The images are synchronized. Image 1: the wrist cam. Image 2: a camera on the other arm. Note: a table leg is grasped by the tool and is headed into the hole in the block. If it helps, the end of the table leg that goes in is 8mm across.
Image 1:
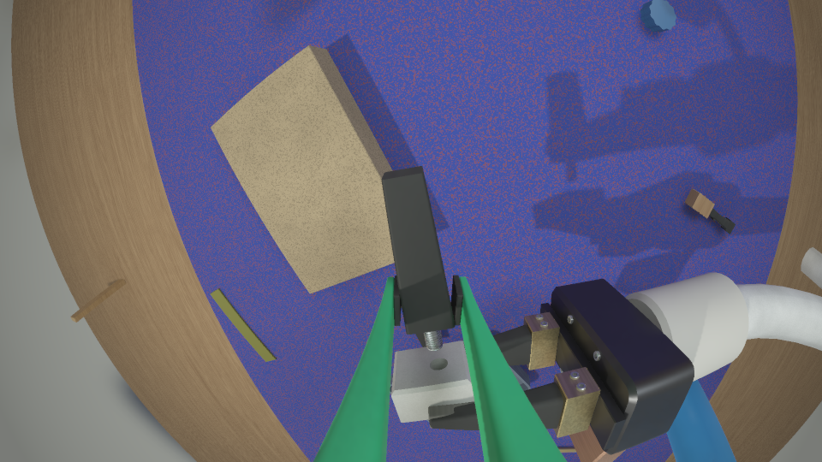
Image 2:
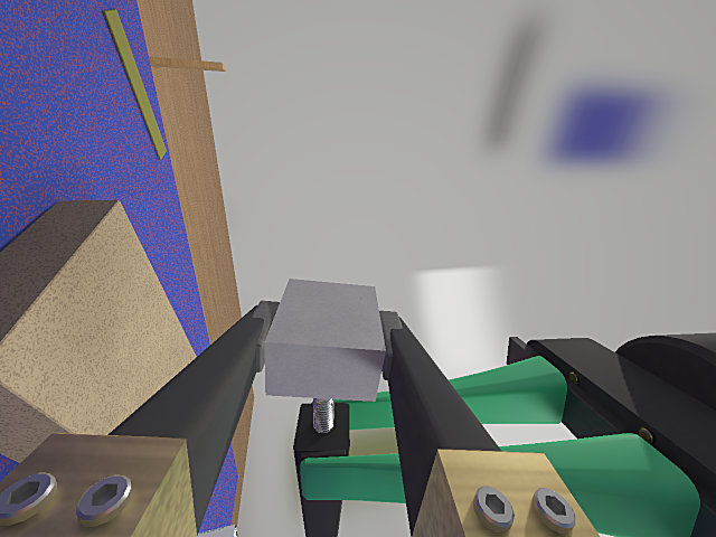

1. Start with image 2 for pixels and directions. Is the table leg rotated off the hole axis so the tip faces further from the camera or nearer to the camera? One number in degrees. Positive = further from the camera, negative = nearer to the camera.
1.9
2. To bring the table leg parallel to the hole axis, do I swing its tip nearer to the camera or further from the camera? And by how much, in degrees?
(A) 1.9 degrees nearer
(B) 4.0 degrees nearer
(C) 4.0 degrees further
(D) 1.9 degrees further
A
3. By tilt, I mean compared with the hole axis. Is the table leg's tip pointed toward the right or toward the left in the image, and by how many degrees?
Toward the left, 4.0°
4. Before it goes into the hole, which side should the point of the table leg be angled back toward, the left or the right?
It should be angled back toward the right.
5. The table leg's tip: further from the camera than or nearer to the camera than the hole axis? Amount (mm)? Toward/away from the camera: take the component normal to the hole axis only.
0 mm
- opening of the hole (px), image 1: (438, 364)
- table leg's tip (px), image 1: (434, 345)
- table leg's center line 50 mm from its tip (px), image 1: (417, 249)
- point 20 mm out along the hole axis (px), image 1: (431, 331)
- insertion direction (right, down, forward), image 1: [0.21, 0.94, 0.28]
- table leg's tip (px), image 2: (323, 392)
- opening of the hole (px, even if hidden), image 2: (326, 368)
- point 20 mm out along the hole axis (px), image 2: (322, 408)
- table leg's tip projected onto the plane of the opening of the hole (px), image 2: (326, 369)
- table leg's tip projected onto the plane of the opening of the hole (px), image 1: (438, 363)
